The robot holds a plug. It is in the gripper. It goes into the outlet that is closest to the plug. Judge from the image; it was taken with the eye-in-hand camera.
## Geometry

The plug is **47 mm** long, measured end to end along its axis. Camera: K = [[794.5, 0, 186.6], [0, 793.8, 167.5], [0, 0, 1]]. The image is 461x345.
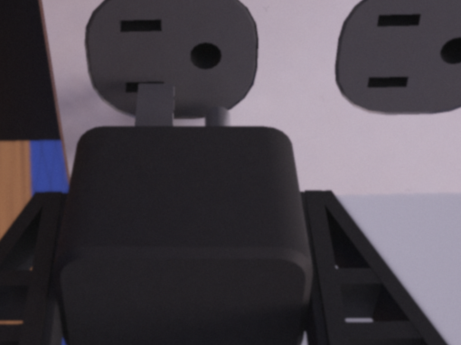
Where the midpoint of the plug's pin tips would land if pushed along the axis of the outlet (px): (185, 110)
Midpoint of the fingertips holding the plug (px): (183, 208)

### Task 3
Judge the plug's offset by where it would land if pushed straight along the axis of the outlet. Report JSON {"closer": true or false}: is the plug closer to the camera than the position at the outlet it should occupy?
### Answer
{"closer": false}
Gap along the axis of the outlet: 2 mm

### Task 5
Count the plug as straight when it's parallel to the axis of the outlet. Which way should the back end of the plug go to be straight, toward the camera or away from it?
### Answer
Away from the camera, by 2.8°.

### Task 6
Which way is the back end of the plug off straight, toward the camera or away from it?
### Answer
Toward the camera, by 2.8°.
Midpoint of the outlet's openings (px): (172, 56)

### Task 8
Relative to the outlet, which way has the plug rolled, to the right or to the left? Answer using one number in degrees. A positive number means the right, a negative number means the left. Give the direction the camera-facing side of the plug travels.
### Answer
1.1
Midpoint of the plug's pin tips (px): (185, 115)
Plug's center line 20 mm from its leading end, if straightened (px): (186, 190)
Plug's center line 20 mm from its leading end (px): (184, 185)
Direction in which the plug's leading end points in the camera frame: [0.01, -0.62, 0.78]

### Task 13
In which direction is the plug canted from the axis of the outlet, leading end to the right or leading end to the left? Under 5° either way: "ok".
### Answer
ok
